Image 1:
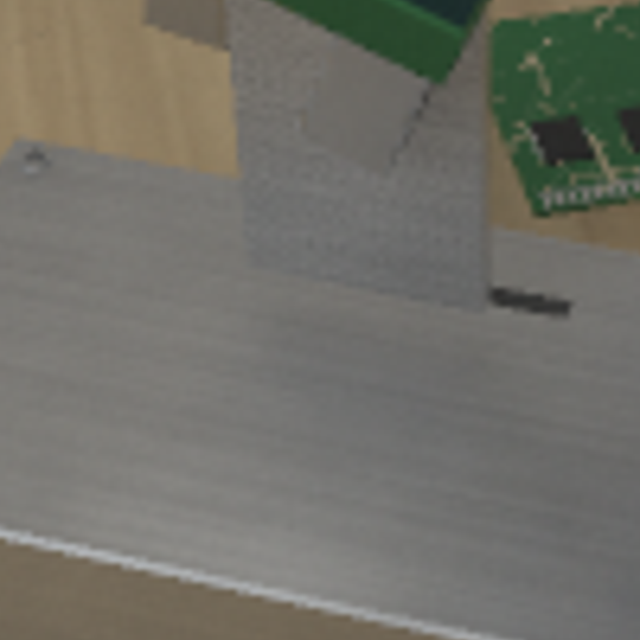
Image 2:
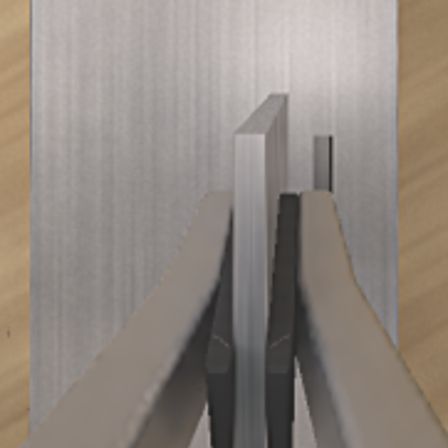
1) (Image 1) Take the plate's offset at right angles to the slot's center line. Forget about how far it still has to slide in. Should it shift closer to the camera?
No

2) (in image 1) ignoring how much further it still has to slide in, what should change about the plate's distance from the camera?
make it farther

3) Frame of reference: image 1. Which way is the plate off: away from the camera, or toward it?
toward

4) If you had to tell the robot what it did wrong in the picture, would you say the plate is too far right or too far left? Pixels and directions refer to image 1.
I'd say it's too far left.
